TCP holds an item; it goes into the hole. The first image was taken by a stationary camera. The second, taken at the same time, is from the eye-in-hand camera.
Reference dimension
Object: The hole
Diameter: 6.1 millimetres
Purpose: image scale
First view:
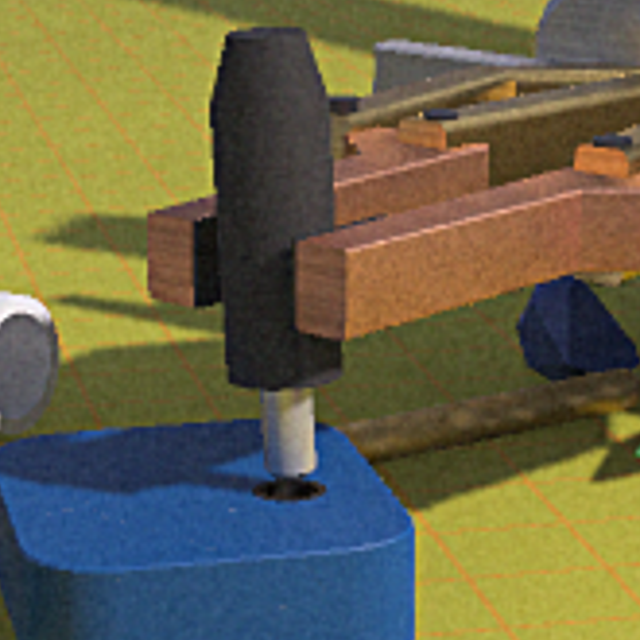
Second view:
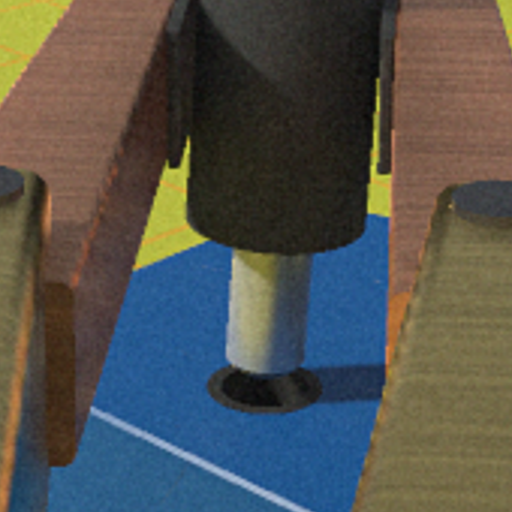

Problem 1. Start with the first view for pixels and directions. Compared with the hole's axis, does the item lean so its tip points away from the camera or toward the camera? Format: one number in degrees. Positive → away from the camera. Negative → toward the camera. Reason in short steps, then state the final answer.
If it were straight, the item would be seen about 73° from end-on
It's seen about 73° from end-on
Its rear end leans 73 - 73 = 0°
Final answer: 0

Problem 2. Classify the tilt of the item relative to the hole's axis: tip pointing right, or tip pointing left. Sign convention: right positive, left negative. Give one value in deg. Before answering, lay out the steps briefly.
Tip at (290,474)
30 mm back along its center line: (274,196)
If it were straight, that would be at (285,196)
The difference has a component of 10.5 px left
At about 9.68 px/mm, that's 10.5 / 9.68 = 1.1 mm
Its rear end leans asin(1.1 / 30) = 2° that way, so its tip points right
Final answer: 2
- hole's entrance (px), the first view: (289,490)
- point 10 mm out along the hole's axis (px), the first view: (287,400)
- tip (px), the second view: (264,366)
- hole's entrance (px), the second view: (264,387)
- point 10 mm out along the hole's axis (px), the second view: (269,255)
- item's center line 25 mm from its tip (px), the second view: (290,23)
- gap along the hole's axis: 1.7 mm
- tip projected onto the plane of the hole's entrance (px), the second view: (264,388)
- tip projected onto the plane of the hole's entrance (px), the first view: (291,489)
